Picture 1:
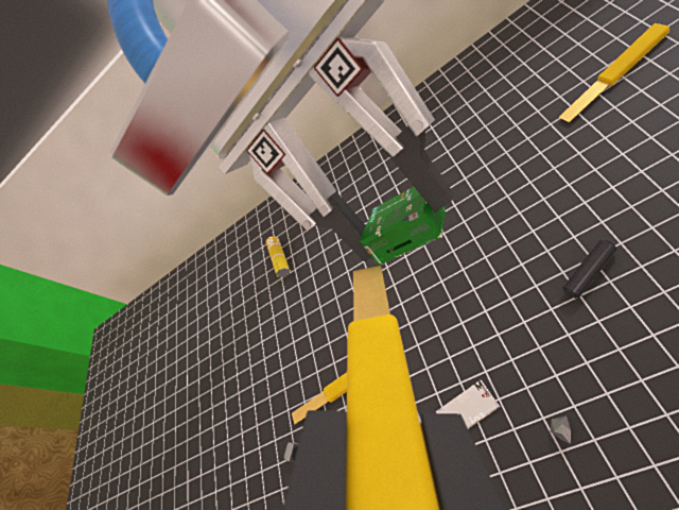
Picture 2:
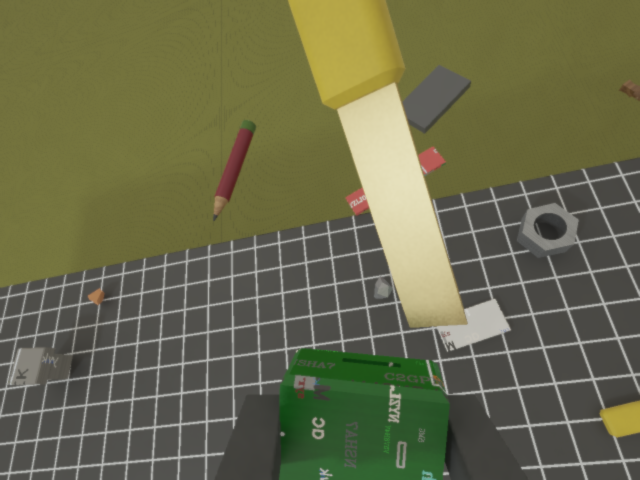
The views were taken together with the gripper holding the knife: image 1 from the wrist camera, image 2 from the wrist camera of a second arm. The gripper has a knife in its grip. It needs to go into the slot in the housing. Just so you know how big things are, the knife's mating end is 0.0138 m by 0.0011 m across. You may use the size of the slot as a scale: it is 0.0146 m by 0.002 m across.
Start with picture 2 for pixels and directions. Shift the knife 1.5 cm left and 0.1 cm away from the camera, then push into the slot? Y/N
No. Tilt the knife's back end 20° right and 6° away from the camera, pivoting on its tip. Turn it 23° counterclockwise, as seen from its back end. Then make that move, and push it straight in.
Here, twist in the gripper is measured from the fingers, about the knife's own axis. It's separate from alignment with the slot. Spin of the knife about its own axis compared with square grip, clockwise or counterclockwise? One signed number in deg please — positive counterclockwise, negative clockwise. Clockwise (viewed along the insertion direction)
+14
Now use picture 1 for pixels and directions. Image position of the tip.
(367, 268)
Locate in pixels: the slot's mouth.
(398, 246)
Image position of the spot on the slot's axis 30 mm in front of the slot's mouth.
(388, 284)
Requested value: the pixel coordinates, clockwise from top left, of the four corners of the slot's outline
(385, 250), (410, 239), (412, 242), (387, 253)
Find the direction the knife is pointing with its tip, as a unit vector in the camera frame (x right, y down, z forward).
[0.02, -0.35, 0.94]
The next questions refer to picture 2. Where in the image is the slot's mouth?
(371, 362)
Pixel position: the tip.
(437, 325)
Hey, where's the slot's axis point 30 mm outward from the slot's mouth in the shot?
(377, 246)
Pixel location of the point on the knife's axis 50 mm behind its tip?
(371, 116)
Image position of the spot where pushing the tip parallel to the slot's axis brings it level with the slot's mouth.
(433, 373)
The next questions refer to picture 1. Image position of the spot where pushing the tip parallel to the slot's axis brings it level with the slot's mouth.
(372, 254)
